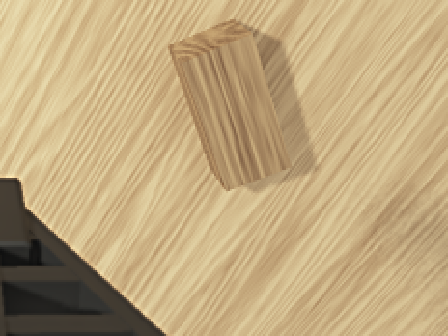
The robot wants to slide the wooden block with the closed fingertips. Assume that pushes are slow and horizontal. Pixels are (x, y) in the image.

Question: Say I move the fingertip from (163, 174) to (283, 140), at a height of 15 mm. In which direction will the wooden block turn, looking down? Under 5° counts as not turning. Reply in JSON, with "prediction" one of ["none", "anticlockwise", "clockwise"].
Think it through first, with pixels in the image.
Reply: In the image, it goes mostly right.
The center of mass is at (229, 106). Projected to the push's height, it's at (233, 111).
The push's line passes below the center of mass.
Pushing right, below the center of mass, turns it counterclockwise.
Answer: {"prediction": "anticlockwise"}
